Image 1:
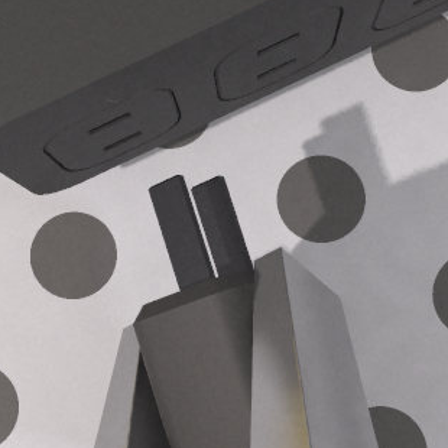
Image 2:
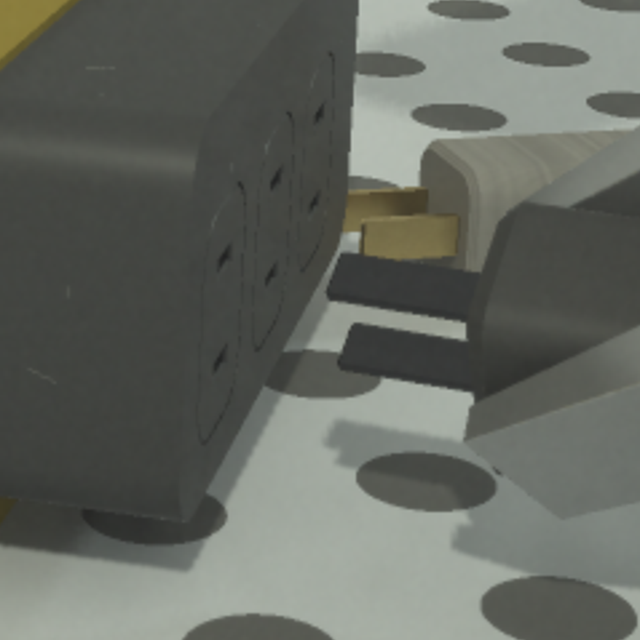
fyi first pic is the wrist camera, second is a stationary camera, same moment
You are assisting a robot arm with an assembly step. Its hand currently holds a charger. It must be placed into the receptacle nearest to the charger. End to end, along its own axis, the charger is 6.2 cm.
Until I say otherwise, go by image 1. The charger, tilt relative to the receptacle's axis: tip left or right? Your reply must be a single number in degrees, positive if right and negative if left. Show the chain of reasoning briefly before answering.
Tip at (186, 181)
30 mm back along its center line: (241, 352)
If it were straight, that would be at (262, 343)
The difference has a component of 23.3 px left
At about 6.08 px/mm, that's 23.3 / 6.08 = 3.8 mm
Its rear end leans asin(3.8 / 30) = 7° that way, so its tip points right
So: +7
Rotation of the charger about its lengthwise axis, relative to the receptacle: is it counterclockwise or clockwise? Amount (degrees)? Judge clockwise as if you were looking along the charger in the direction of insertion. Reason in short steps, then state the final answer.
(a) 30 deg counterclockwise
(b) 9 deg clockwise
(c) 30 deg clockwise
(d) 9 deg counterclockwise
Across its tip, its midline runs from (172, 187) to (201, 174)
Matched to the receptacle, that would run from (168, 186) to (204, 175)
So it's rolled about 30° counterclockwise
So: a
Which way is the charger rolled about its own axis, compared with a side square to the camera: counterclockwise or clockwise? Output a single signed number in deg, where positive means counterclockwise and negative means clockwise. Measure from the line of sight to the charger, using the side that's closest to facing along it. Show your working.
Across its tip, its midline runs from (172, 187) to (201, 174)
Square to the camera, that would run from (168, 186) to (204, 175)
So it's rolled about 32° counterclockwise
So: +32
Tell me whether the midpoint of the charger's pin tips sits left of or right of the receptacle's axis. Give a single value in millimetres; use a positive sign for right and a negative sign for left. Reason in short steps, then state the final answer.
Tip at (186, 181), receptacle at (116, 133)
Gap along the axis ≈ 12.4 mm
Pushed straight in, it lands at (156, 115)
Its miss has a component of 43.5 px right
Scale that way ≈ 5.92 px/mm
Offset = 43.5 / 5.92 = 7.3 mm
So: +7.3
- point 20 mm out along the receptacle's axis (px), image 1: (165, 239)
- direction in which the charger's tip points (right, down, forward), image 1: [-0.30, -0.95, 0.10]
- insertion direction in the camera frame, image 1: [-0.42, -0.90, 0.10]
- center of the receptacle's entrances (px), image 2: (222, 312)
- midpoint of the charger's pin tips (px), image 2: (338, 310)
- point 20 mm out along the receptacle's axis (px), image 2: (394, 333)
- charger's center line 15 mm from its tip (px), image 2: (463, 331)
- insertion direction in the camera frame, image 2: [-0.97, -0.10, 0.21]
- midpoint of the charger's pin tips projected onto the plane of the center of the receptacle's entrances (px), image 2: (235, 298)
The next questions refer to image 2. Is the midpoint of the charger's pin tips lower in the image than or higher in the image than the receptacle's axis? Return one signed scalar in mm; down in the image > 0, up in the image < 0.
-1.8
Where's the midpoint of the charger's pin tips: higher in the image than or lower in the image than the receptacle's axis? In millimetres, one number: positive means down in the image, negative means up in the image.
-1.8
